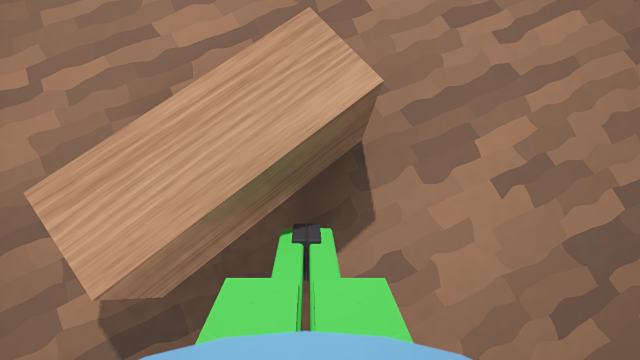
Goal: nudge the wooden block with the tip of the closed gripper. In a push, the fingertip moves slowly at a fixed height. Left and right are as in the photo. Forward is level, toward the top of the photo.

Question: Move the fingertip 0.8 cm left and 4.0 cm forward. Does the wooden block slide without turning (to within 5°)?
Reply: No.

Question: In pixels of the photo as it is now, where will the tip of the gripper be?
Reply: [288, 150]

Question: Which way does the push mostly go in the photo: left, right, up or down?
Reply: up
